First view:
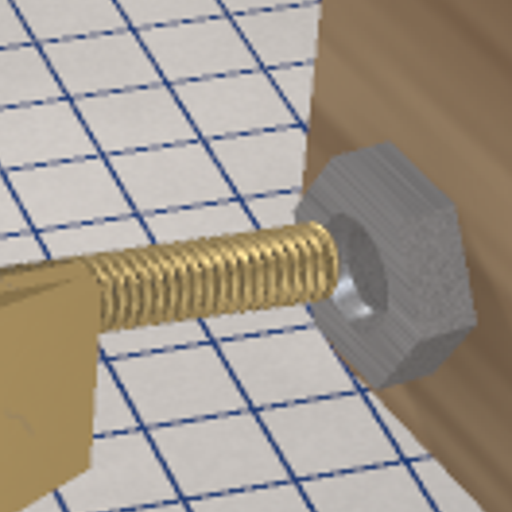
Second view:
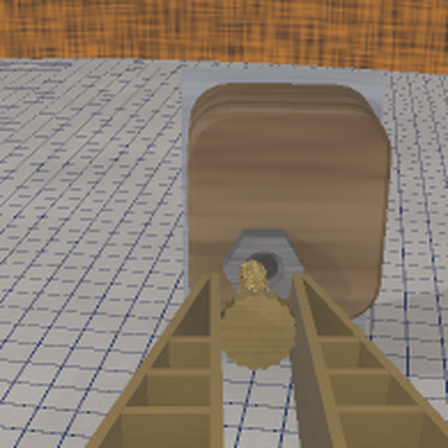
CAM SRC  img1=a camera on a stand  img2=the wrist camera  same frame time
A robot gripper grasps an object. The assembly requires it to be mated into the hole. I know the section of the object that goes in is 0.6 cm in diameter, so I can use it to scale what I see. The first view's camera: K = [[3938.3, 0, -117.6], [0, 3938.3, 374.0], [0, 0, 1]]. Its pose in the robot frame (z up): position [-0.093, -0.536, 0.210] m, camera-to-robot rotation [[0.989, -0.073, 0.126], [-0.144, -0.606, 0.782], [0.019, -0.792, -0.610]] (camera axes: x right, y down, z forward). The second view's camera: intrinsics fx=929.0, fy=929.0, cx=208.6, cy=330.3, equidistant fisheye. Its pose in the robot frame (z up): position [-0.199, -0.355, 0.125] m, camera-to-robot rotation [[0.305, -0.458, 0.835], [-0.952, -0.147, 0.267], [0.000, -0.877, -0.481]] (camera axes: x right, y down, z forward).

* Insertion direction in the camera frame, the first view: [0.90, -0.25, 0.36]
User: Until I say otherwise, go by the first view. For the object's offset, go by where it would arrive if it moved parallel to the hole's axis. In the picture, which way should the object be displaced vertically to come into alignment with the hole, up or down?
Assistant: Down
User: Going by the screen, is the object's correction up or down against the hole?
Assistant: The correction is down on the screen.
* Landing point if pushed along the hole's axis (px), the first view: (336, 256)
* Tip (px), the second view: (252, 273)
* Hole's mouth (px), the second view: (263, 270)
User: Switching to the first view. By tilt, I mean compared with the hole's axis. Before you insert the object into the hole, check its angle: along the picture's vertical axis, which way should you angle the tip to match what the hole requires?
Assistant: Up
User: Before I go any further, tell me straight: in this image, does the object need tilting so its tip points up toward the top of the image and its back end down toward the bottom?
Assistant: Yes
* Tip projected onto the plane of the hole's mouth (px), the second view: (252, 270)
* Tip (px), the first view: (319, 261)
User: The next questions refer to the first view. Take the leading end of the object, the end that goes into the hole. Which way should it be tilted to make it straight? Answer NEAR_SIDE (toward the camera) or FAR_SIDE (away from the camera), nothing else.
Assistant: NEAR_SIDE
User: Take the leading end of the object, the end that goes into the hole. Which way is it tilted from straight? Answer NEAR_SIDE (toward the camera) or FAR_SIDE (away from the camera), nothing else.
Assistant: FAR_SIDE
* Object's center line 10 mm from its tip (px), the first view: (202, 278)
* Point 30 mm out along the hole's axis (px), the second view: (272, 338)
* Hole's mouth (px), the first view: (354, 274)
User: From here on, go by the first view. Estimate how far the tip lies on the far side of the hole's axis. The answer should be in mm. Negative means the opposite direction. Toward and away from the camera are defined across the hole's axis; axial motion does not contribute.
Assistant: +1.9
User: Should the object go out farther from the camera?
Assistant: No
